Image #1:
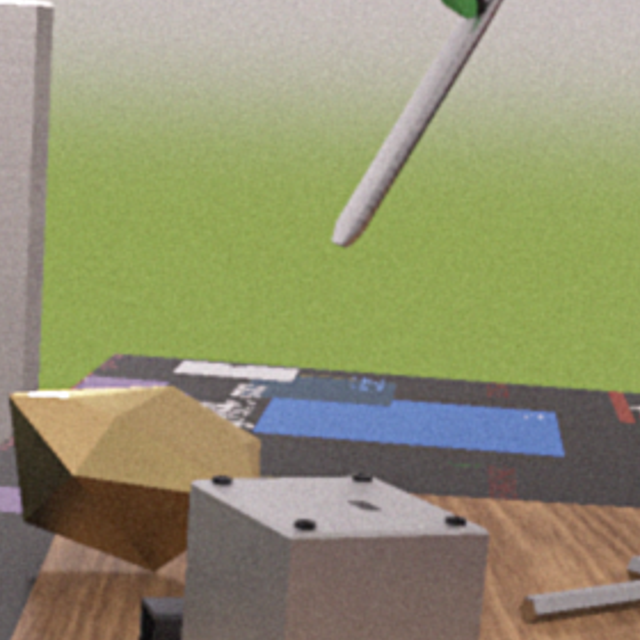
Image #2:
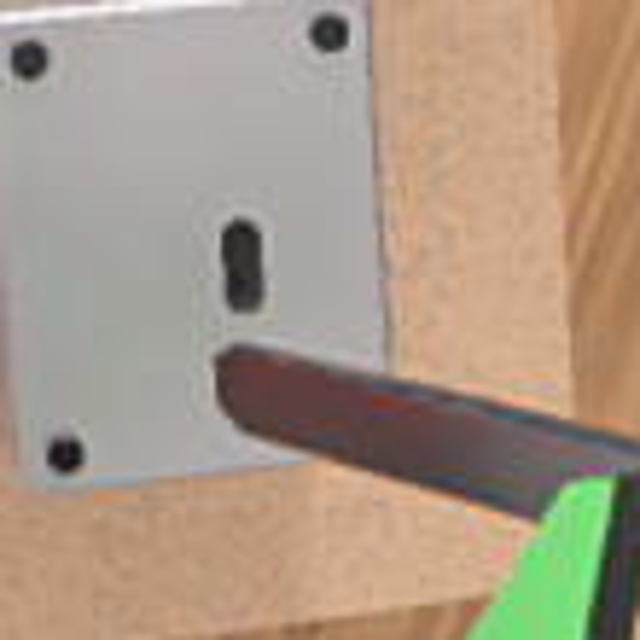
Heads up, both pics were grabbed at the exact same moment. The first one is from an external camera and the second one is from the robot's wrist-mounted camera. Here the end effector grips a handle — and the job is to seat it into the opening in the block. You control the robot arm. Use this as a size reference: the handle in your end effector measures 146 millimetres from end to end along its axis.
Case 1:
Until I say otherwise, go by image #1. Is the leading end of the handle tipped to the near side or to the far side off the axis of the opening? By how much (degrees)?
11 deg to the near side

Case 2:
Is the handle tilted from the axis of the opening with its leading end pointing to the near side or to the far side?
near side

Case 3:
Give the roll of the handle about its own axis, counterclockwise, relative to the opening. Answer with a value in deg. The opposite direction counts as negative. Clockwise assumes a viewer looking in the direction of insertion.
1

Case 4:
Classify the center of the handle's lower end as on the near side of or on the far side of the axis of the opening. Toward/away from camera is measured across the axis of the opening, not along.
near side

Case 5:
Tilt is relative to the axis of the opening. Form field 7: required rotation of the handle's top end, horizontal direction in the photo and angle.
Left, 27°
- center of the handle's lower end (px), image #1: [339, 245]
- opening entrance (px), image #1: [364, 505]
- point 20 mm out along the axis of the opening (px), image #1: [372, 416]
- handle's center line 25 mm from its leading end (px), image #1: [401, 142]
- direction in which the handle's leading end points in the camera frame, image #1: [-0.52, 0.85, 0.11]
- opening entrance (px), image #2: [242, 267]
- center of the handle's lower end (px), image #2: [222, 380]
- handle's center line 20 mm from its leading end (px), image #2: [358, 418]
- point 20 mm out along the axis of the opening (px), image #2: [271, 296]
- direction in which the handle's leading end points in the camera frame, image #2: [-0.81, -0.18, 0.56]
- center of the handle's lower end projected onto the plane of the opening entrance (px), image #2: [151, 279]
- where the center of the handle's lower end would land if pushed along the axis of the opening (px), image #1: [319, 506]
